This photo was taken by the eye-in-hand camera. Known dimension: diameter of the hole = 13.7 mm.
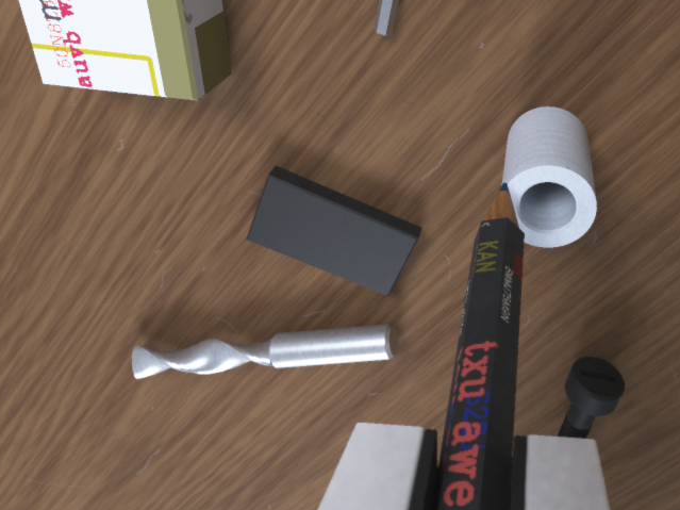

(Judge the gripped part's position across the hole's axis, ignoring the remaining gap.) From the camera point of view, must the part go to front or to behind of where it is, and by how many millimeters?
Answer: To behind, 6.0 mm

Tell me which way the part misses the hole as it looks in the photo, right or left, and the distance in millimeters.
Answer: Left, 10.4 millimeters

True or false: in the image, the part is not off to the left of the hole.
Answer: False

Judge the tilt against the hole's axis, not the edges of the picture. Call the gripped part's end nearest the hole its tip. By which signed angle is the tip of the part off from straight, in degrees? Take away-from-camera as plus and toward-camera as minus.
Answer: -4°

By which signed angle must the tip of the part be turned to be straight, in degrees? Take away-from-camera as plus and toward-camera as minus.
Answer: +4°
